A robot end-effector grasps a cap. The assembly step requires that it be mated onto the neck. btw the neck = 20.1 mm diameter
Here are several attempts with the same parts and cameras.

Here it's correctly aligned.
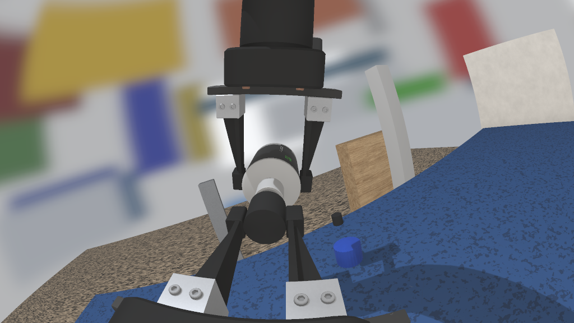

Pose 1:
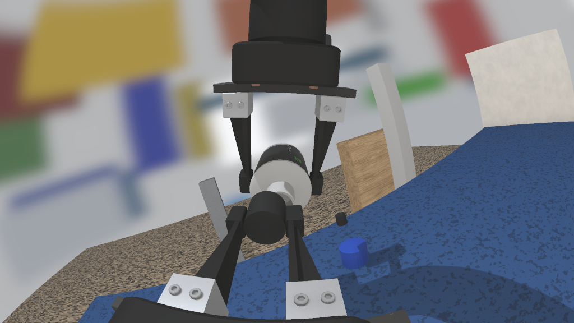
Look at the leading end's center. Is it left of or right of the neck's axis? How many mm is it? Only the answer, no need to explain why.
7 mm left
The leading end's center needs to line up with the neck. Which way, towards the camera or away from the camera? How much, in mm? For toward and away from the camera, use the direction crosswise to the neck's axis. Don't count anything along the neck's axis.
1 mm towards
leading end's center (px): (267, 206)
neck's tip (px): (279, 205)

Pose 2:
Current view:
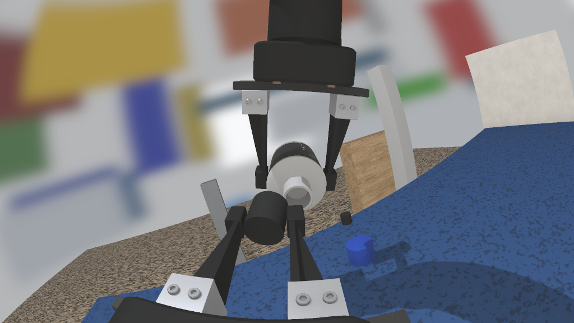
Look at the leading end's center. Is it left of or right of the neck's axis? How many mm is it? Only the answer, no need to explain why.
18 mm left
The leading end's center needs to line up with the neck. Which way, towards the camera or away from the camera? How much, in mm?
1 mm towards
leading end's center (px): (270, 205)
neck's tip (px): (298, 198)

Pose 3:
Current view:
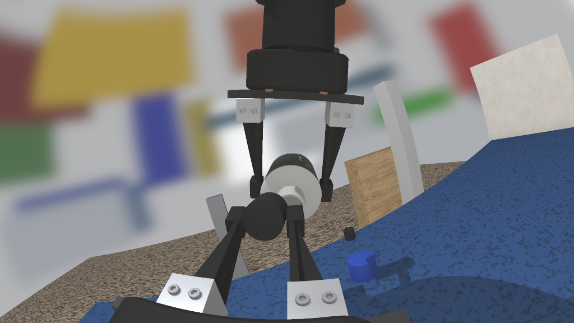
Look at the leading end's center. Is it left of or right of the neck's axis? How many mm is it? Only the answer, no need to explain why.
12 mm left
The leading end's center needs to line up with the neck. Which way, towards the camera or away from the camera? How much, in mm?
2 mm towards
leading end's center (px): (270, 209)
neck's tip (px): (290, 207)

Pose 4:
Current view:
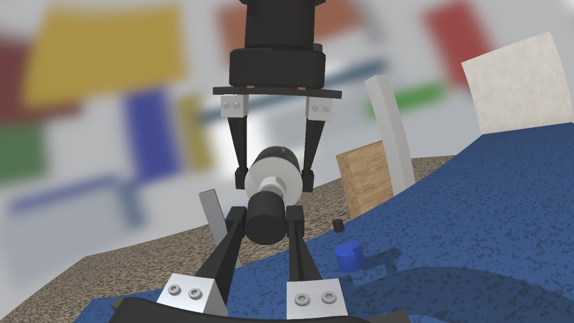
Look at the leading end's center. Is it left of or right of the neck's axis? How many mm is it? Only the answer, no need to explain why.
2 mm left
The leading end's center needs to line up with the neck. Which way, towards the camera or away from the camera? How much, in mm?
1 mm towards
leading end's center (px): (266, 206)
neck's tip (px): (271, 197)

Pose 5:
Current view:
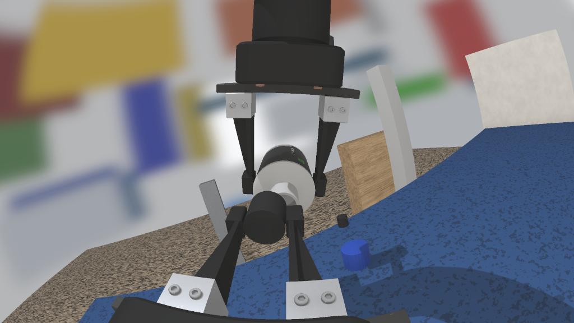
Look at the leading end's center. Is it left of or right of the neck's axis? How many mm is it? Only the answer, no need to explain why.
9 mm left
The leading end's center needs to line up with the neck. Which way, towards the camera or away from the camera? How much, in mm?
1 mm towards
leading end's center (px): (268, 206)
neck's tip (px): (283, 206)
